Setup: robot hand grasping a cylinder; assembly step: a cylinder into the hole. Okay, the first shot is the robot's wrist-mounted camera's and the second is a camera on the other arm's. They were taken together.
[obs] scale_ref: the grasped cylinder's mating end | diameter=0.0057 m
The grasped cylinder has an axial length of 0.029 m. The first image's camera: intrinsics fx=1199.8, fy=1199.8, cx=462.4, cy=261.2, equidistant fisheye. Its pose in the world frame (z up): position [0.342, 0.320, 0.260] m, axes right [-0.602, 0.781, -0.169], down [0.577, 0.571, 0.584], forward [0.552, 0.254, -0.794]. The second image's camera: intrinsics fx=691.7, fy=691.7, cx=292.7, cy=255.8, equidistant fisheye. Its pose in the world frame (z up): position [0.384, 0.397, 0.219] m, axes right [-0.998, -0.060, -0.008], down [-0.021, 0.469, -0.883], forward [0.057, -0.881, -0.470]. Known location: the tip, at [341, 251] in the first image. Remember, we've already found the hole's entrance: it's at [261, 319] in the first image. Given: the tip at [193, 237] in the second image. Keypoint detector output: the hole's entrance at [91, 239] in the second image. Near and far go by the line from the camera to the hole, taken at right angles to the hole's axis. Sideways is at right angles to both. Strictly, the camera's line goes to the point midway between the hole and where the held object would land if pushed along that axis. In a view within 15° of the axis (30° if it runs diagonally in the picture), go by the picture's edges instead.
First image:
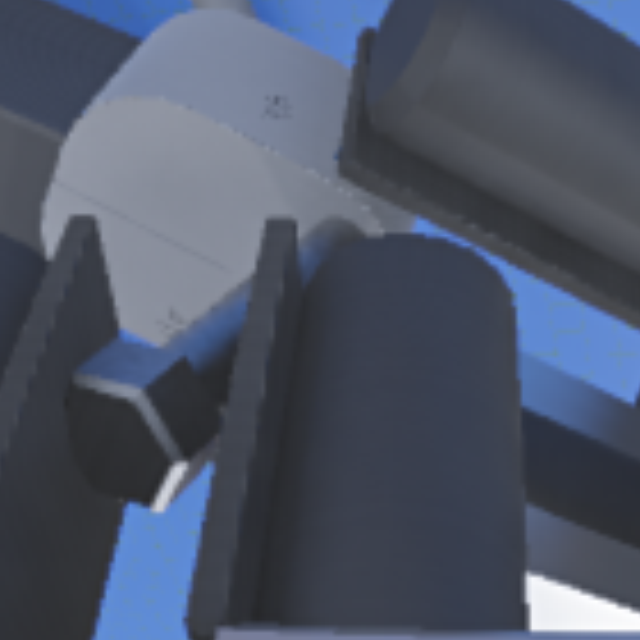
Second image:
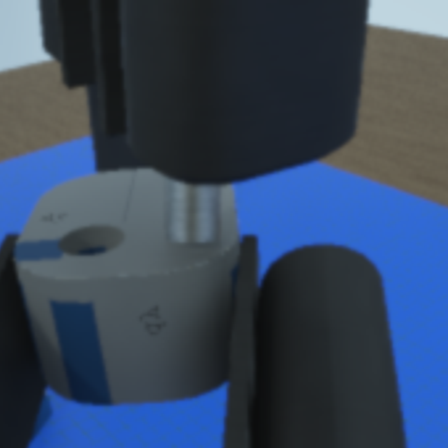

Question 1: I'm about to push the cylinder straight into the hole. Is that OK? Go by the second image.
Not yet. Tilt the cylinder's tail end 5.6 degrees left and 15.5 degrees to the near side, pivoting on its tip. Shift the cylinder 10.7 mm left and 4.3 mm to the far side. Then push it straight in.
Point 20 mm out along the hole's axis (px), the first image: [181, 493]
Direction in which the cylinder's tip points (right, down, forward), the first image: [0.37, -0.39, 0.84]
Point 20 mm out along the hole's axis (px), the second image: [67, 55]
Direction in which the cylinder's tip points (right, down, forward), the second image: [-0.02, 0.98, 0.20]
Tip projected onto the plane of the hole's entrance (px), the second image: [194, 245]
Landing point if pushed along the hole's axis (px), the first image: [344, 244]
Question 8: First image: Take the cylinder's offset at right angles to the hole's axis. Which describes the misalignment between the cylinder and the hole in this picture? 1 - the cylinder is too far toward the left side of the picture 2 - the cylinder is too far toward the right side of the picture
2
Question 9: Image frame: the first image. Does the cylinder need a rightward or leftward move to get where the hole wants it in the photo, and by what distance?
Leftward, 3.6 mm
